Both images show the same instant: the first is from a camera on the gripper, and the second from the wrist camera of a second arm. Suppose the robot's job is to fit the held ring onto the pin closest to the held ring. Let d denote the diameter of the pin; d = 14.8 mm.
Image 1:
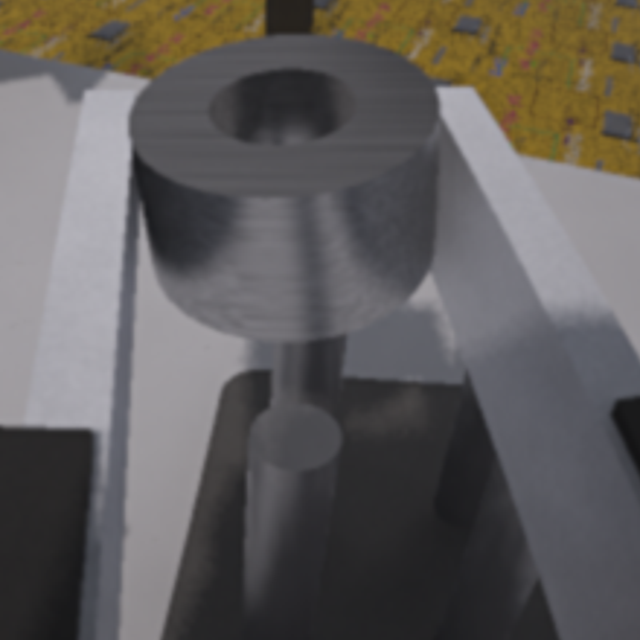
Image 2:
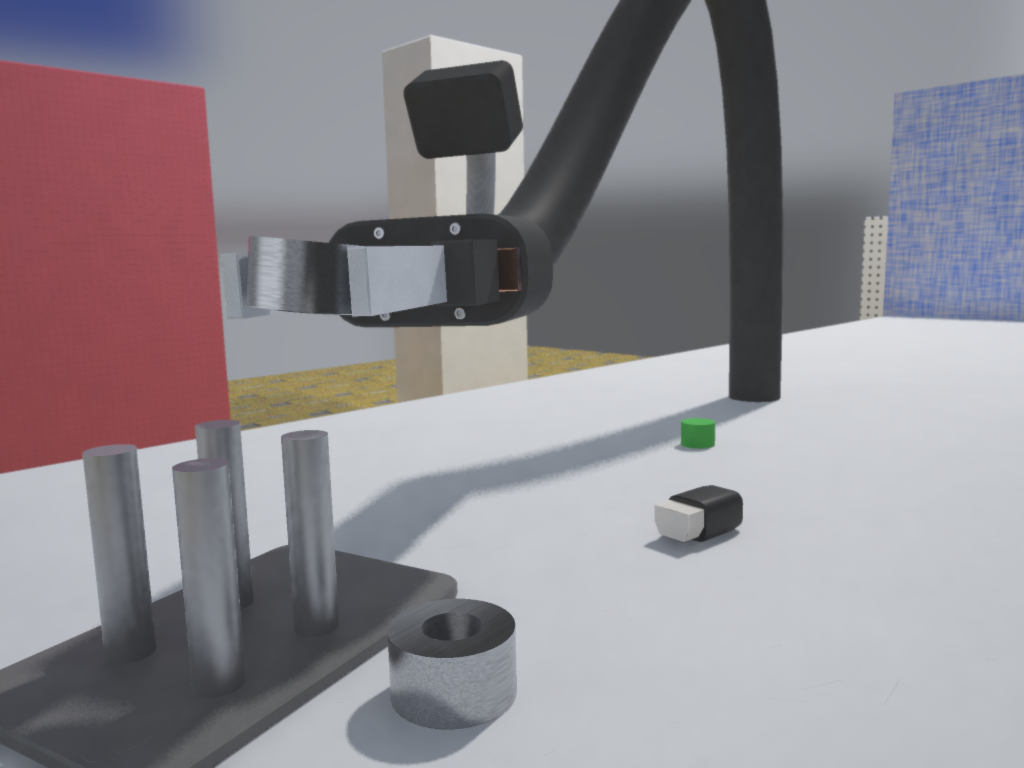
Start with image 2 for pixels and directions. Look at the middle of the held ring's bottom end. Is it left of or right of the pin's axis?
right
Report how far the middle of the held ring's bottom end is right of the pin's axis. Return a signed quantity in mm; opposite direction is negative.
3.5
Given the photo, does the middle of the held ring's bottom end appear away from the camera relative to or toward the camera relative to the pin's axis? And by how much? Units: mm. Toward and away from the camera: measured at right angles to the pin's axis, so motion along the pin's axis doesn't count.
0.4 mm away
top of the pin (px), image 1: [295, 435]
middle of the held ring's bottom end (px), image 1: [293, 242]
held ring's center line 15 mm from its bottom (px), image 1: [286, 146]
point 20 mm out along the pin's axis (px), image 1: [303, 345]
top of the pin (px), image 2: [304, 434]
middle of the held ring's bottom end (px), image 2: [307, 308]
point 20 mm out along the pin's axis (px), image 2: [300, 373]
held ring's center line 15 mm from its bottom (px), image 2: [310, 260]
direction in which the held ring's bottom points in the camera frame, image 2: [-0.09, 0.99, 0.14]
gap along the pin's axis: 40.4 mm
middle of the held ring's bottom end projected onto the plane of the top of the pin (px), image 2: [315, 433]
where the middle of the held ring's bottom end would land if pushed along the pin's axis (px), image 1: [280, 447]
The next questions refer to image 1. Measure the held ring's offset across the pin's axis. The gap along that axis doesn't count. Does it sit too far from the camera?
No.
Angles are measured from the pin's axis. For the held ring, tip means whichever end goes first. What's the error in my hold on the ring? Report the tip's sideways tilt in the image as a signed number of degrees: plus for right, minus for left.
5°
